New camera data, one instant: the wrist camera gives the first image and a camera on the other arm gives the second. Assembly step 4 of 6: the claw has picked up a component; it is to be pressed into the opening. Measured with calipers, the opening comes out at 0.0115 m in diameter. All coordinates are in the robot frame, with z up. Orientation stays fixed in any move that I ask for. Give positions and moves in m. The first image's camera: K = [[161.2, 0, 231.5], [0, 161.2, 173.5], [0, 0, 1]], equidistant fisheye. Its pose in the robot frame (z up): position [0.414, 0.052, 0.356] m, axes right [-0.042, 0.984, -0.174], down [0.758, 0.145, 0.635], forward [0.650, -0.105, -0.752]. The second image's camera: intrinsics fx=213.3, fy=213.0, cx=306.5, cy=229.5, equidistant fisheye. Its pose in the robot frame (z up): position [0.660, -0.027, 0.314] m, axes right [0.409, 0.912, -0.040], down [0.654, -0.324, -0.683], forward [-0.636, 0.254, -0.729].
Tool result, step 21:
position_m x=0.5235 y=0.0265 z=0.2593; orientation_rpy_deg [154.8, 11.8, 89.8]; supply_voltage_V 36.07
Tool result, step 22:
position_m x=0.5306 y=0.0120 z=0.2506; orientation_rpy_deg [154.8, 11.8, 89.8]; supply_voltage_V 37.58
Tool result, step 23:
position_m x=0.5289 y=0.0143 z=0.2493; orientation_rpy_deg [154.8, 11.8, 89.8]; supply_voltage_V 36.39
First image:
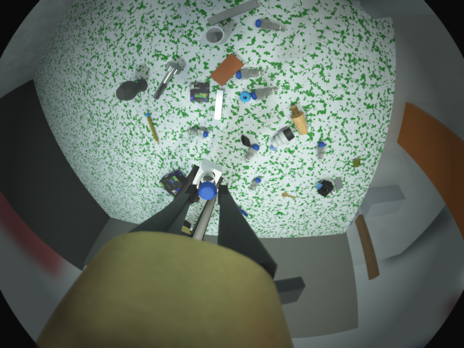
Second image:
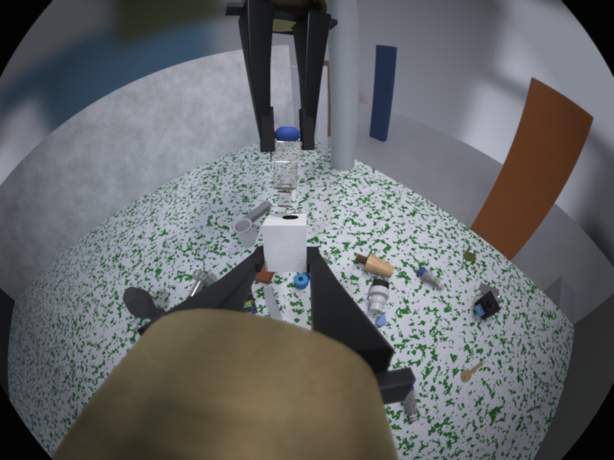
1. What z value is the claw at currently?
0.2493 m
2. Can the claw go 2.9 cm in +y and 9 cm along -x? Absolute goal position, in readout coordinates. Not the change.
x=0.4389 y=0.0433 z=0.2493
